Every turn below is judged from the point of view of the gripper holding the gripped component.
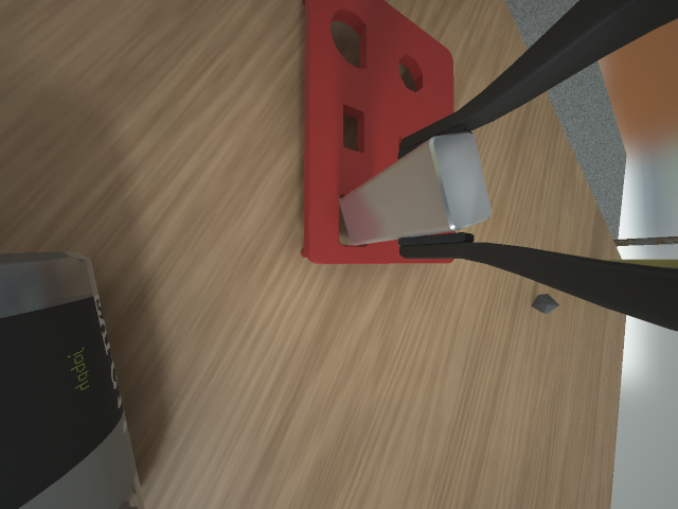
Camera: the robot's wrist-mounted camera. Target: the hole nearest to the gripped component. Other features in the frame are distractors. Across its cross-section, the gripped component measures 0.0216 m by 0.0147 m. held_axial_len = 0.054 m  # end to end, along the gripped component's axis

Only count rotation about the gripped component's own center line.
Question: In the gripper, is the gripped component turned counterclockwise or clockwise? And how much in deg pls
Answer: counterclockwise, 17°
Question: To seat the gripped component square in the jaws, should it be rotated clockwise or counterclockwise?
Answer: clockwise
